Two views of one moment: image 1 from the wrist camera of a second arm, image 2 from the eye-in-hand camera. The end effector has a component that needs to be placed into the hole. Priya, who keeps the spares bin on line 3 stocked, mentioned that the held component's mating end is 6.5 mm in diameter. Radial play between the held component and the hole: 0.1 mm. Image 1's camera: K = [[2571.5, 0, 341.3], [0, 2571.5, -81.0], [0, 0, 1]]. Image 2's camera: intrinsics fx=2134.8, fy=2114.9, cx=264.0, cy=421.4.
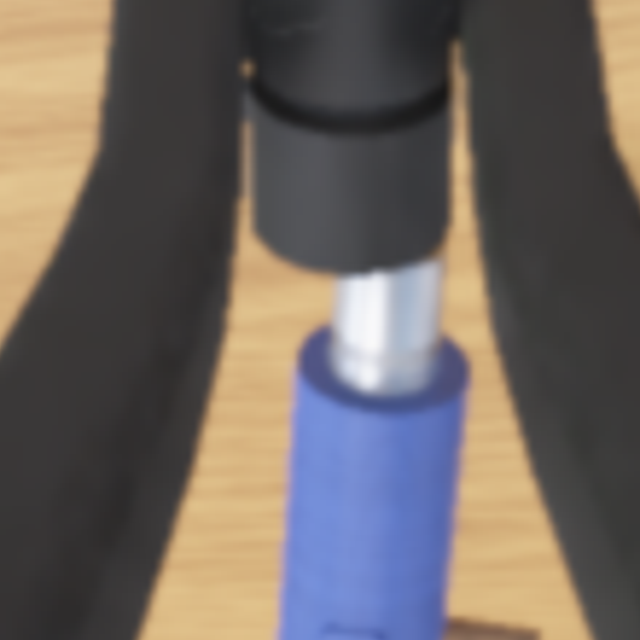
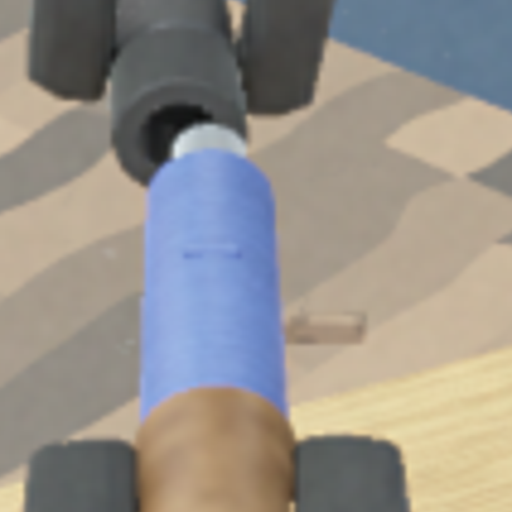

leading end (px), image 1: [393, 240]
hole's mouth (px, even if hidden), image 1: [351, 223]
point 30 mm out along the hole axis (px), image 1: [348, 622]
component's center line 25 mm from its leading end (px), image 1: [365, 585]
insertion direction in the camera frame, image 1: [0.00, -0.89, -0.46]
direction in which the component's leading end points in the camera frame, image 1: [0.06, -0.91, -0.41]
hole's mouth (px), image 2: [180, 139]
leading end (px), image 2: [209, 157]
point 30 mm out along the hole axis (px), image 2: [201, 343]
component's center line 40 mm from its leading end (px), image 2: [214, 423]
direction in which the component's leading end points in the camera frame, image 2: [-0.03, -0.57, 0.82]
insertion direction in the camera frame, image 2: [-0.08, -0.61, 0.79]
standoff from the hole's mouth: 1.5 mm
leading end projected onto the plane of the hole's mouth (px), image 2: [208, 148]
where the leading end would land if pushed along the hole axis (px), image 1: [394, 218]
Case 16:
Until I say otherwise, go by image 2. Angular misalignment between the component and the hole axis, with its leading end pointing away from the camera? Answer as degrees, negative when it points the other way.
+3
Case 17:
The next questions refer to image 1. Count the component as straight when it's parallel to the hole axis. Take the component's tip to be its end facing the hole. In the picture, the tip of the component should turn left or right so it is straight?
left
